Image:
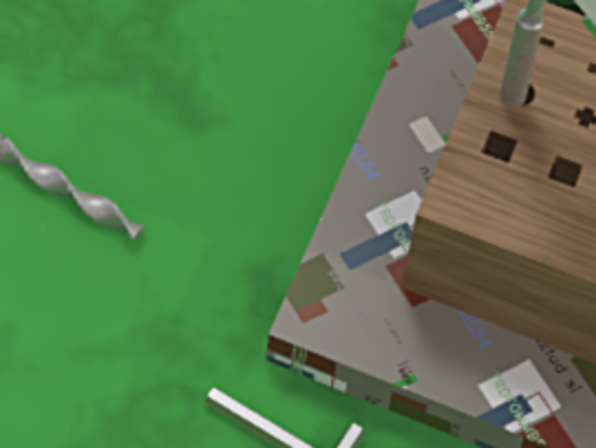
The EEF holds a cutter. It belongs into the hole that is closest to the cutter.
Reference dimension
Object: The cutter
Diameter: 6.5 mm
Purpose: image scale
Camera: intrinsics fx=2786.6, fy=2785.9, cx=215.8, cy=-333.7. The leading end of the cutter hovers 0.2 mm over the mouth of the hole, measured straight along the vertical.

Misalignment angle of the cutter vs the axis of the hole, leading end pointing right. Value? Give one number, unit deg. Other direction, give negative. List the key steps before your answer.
Leading end at (512, 97)
30 mm back along its center line: (528, 29)
If it were straight, that would be at (528, 27)
The difference has a component of 0.0 px left
At about 4.28 px/mm, that's 0.0 / 4.28 = 0.0 mm
Its rear end leans asin(0.0 / 30) = 0° that way
=> 0
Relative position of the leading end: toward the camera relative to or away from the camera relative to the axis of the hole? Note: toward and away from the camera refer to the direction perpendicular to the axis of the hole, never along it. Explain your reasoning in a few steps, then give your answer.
Leading end at (512, 97), hole at (521, 92)
Gap along the axis ≈ 0.2 mm
Pushed straight in, it lands at (512, 97)
Its miss has a component of 6.8 px toward the camera
Scale that way ≈ 3.43 px/mm
Offset = 6.8 / 3.43 = 2.0 mm
=> toward
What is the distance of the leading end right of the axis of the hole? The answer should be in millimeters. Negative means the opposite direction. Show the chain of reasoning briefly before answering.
Leading end at (512, 97), hole at (521, 92)
Gap along the axis ≈ 0.2 mm
Pushed straight in, it lands at (512, 97)
Its miss has a component of 8.0 px left
Scale that way ≈ 4.14 px/mm
Offset = 8.0 / 4.14 = 1.9 mm
=> -1.9
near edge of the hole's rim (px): (518, 104)
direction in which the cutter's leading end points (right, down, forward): [-0.04, 0.65, 0.76]
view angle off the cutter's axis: 33°
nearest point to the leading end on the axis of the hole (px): (521, 92)
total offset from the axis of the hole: 2.8 mm
